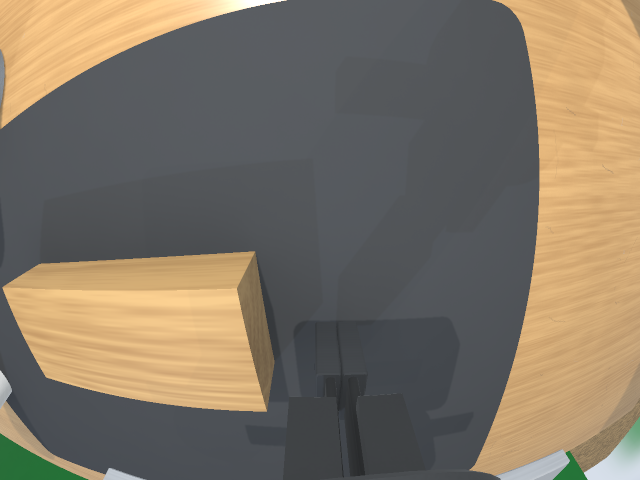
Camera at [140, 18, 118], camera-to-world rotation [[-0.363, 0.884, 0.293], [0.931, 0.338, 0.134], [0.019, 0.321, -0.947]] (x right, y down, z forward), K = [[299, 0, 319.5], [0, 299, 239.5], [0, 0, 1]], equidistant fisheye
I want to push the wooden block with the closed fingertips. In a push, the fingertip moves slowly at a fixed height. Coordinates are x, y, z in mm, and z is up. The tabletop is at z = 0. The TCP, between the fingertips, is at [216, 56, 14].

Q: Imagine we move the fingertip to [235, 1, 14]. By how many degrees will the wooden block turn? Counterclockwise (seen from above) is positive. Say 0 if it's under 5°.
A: 0

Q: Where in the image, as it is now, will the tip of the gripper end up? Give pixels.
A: [206, 338]
